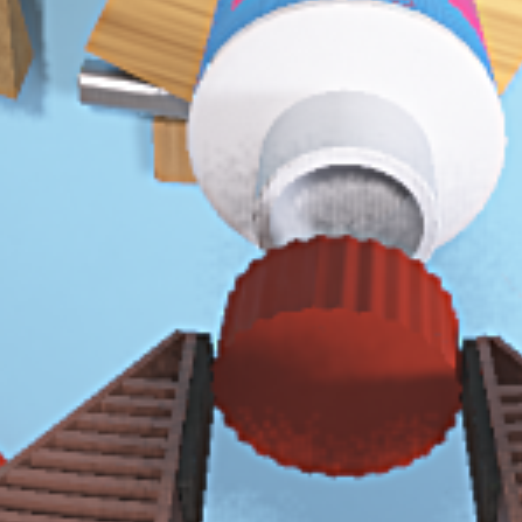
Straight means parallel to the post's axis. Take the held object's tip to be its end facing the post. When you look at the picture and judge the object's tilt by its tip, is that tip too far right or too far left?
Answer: The tip is too far right.
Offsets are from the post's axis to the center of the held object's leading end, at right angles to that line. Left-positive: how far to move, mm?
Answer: -1 mm
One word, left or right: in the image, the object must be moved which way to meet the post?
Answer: right
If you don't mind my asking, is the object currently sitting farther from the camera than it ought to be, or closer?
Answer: farther
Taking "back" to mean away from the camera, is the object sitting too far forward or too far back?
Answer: too far back
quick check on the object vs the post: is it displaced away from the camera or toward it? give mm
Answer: away from the camera, 6 mm
